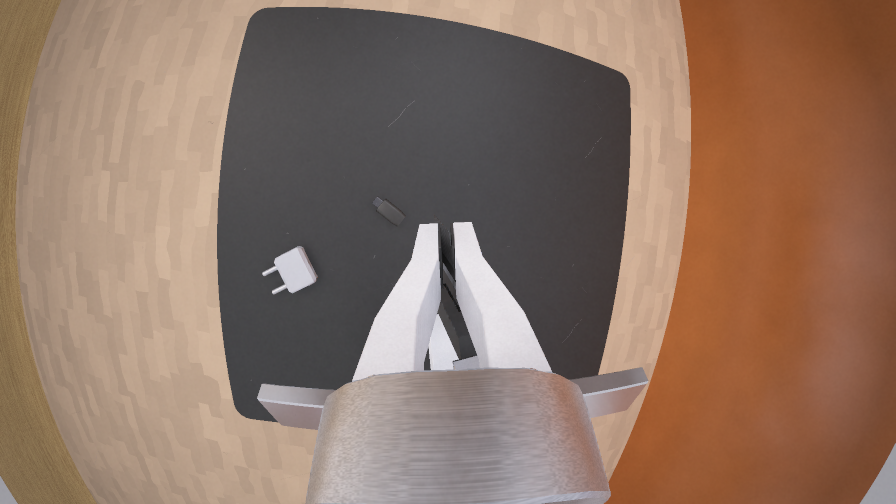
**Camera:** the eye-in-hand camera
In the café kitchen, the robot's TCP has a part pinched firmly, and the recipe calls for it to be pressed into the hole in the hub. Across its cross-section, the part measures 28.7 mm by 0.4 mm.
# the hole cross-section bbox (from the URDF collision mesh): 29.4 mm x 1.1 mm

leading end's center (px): x=448, y=276
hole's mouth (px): x=451, y=295
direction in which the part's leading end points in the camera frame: [0.12, 0.93, 0.36]
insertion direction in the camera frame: [0.12, 0.93, 0.36]
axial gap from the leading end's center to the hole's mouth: 12 mm
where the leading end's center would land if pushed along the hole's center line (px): x=451, y=298

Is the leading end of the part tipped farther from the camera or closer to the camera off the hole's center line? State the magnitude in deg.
0.0°

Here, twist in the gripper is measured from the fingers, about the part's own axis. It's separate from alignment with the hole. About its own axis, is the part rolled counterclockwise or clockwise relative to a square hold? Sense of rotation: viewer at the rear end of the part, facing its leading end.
counterclockwise

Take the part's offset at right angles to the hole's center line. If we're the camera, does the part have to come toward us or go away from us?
away from us

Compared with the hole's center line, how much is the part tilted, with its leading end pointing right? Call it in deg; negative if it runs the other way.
0.0

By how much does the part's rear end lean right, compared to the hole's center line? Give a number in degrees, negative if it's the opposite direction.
0.0

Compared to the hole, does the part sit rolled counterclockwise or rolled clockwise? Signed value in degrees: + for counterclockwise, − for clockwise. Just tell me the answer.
0.0
